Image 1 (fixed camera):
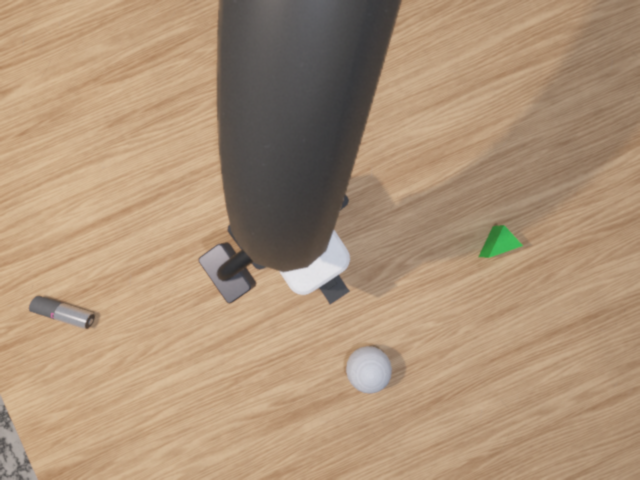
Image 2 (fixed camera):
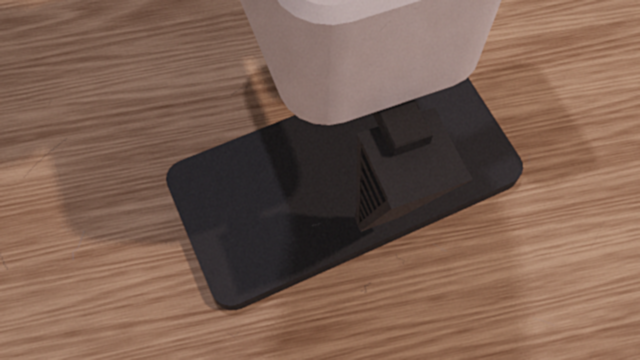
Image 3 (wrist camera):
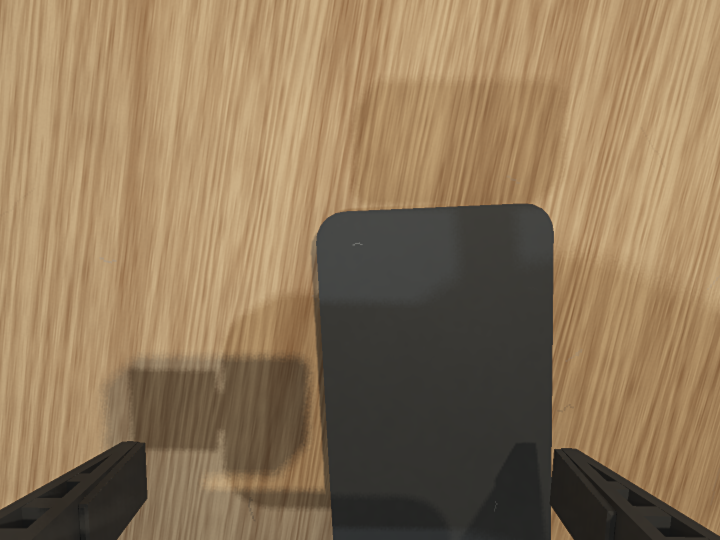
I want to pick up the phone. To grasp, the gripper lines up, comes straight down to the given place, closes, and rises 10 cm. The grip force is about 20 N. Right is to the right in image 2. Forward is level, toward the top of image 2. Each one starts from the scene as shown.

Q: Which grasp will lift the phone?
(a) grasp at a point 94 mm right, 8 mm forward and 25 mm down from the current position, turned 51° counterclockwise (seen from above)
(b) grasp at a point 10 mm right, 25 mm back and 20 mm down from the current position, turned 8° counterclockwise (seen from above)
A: (b)
